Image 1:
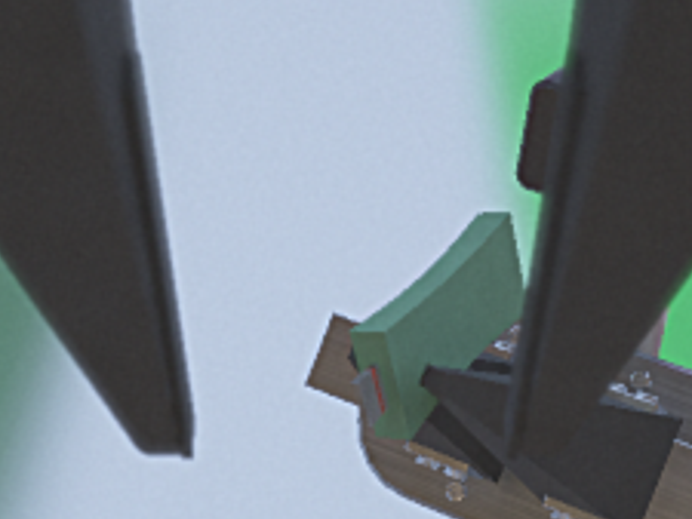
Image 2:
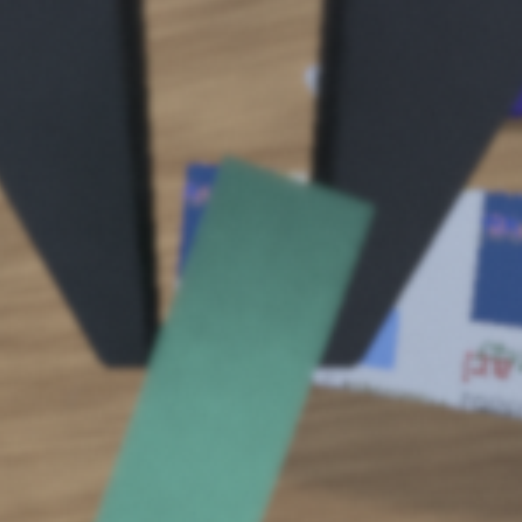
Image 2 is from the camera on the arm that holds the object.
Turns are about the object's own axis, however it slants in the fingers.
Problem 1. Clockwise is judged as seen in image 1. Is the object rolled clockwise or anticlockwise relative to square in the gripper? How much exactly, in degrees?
anticlockwise, 19°

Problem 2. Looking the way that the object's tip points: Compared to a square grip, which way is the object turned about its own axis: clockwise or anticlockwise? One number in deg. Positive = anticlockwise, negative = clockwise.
-19

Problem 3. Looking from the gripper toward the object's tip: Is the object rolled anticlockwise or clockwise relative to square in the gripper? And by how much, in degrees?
clockwise, 19°

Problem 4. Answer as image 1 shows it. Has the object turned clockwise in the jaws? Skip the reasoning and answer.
no

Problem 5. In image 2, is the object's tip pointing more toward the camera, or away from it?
away
